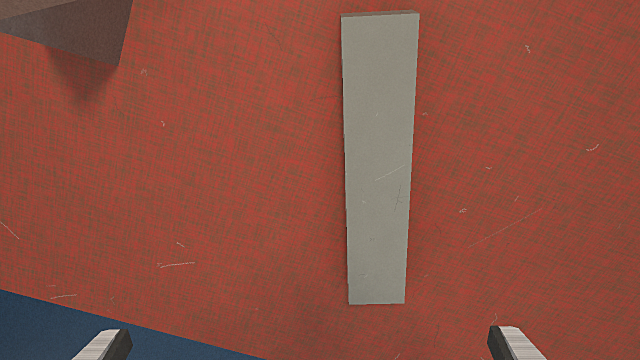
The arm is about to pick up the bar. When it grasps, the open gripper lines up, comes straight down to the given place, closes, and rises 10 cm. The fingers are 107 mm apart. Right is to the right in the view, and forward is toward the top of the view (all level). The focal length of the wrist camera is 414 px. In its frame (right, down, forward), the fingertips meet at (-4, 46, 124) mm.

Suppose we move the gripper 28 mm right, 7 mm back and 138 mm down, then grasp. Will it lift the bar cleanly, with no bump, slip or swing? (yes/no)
yes

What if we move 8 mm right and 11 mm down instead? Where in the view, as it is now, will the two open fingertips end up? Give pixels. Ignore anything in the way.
(170, 310) and (502, 306)

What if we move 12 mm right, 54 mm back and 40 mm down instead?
(220, 353) and (461, 351)

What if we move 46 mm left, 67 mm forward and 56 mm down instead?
(33, 73) and (335, 63)

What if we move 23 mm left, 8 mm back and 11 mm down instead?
(82, 327) and (400, 324)

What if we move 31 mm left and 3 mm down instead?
(37, 327) and (381, 324)
